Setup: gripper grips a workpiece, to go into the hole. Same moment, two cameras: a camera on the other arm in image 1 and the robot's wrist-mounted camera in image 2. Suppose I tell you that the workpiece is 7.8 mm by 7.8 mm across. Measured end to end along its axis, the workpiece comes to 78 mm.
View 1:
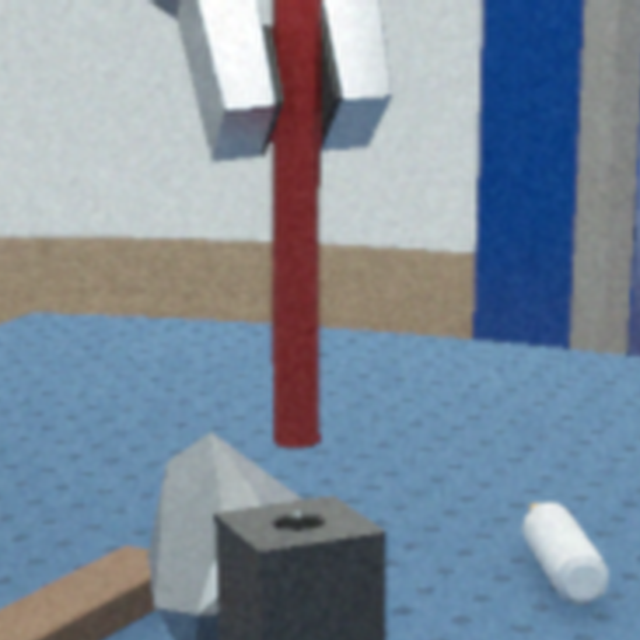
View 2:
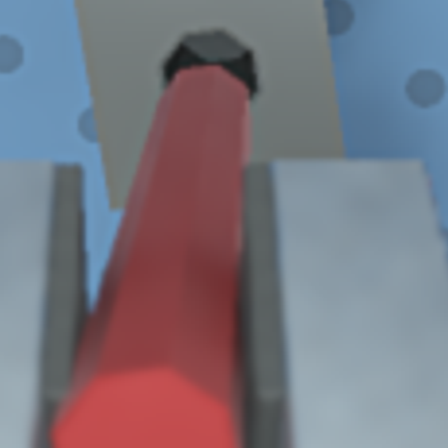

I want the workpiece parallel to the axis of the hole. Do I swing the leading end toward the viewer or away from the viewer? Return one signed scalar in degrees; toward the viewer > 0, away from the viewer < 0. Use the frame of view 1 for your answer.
0.2
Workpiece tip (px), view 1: (297, 443)
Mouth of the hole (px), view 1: (298, 521)
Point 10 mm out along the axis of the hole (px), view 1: (297, 468)
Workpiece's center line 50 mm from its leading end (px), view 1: (295, 162)
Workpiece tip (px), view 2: (205, 109)
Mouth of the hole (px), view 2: (210, 78)
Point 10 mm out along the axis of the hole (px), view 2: (207, 98)
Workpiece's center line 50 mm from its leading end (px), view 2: (177, 270)
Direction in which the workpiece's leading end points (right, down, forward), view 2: [0.06, -0.21, 0.98]
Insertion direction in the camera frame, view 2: [0.05, -0.21, 0.98]
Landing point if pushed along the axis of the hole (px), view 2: (210, 79)
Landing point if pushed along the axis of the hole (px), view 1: (298, 521)
